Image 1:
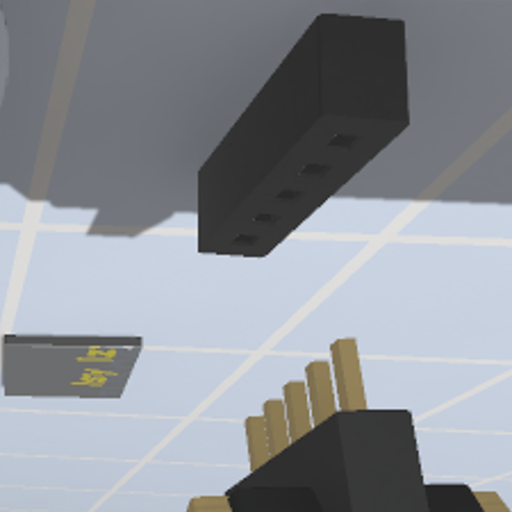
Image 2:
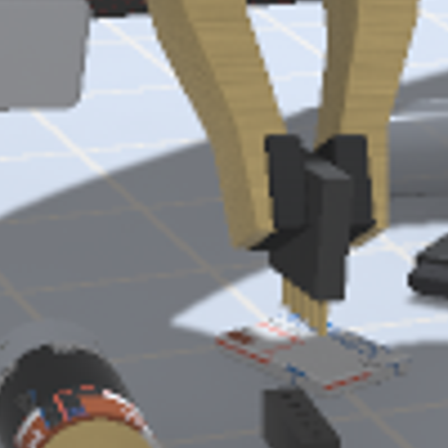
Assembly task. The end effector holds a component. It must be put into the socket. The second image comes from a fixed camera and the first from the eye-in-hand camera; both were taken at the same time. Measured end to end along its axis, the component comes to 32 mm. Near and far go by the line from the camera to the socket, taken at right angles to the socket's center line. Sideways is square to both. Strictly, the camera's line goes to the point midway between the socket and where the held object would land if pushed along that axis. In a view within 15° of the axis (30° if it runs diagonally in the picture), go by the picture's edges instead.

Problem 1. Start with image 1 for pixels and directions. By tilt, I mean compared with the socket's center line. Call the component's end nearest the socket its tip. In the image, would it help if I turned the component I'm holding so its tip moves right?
Yes
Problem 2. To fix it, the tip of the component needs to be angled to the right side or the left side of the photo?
It needs to be angled to the right side.
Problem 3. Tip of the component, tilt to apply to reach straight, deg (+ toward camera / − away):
2°
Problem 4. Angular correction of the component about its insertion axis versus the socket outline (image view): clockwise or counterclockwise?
clockwise
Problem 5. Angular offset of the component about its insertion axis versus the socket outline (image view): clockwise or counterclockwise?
counterclockwise
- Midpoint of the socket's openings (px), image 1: (288, 196)
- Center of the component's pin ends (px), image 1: (293, 384)
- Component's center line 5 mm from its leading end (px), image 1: (300, 432)
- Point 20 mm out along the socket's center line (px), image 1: (292, 385)
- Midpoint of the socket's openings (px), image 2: (301, 414)
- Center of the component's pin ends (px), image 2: (303, 320)
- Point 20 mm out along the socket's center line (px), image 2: (302, 319)
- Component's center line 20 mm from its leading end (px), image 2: (310, 221)
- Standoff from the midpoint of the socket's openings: 2.0 cm
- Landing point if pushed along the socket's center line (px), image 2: (301, 414)
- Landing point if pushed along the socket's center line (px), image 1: (289, 197)
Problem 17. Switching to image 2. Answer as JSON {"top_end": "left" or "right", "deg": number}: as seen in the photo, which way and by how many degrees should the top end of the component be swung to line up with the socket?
{"top_end": "left", "deg": 3}
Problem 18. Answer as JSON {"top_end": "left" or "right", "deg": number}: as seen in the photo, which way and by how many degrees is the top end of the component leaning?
{"top_end": "right", "deg": 3}
